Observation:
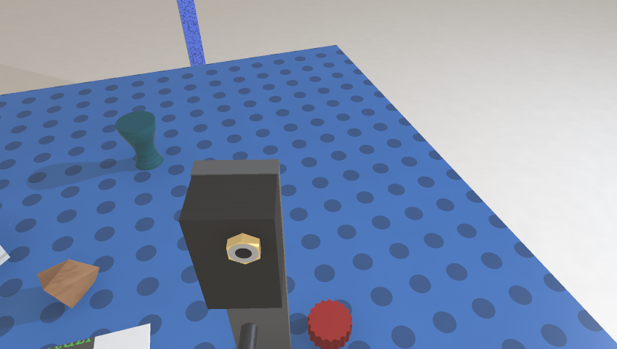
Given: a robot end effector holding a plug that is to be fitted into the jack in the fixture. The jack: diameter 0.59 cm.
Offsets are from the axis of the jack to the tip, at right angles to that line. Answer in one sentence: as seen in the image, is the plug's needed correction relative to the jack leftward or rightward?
Its needed correction is leftward.

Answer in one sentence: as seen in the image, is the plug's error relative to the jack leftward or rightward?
Its error is rightward.

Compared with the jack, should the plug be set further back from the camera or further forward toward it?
Further forward

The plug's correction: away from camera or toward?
Toward the camera.
